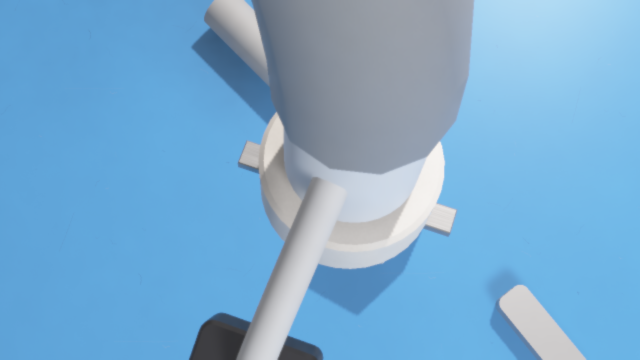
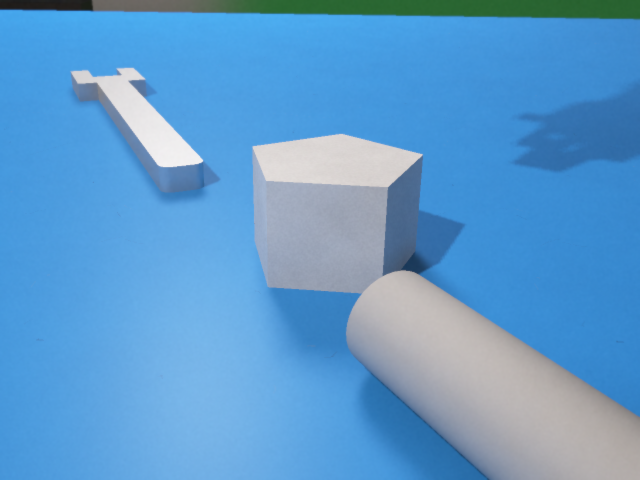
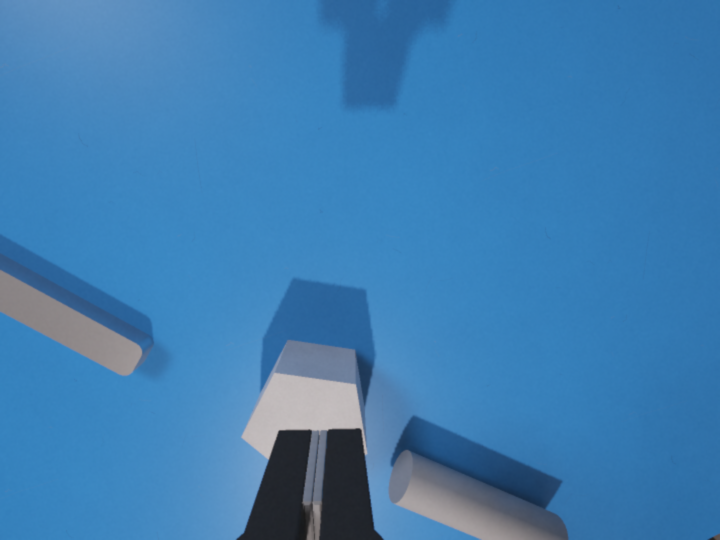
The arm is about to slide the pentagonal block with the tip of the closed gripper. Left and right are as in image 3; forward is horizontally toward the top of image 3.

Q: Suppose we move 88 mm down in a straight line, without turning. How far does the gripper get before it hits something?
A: All the way
